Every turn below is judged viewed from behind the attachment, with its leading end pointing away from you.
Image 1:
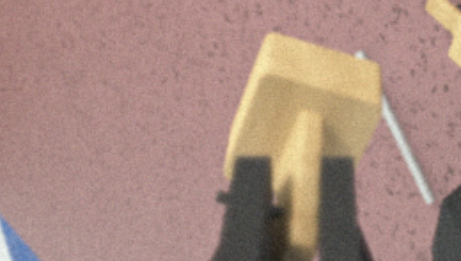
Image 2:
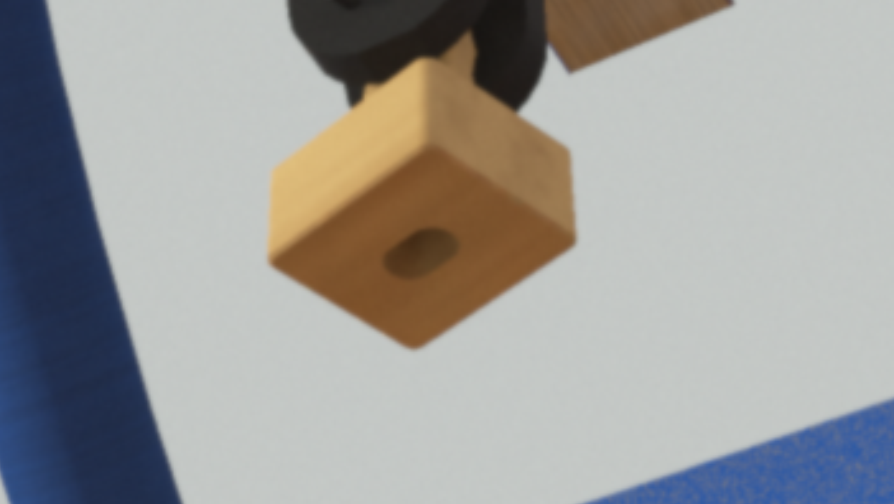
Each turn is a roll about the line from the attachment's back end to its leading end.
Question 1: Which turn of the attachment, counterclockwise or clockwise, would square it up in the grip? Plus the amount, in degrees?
19° counterclockwise
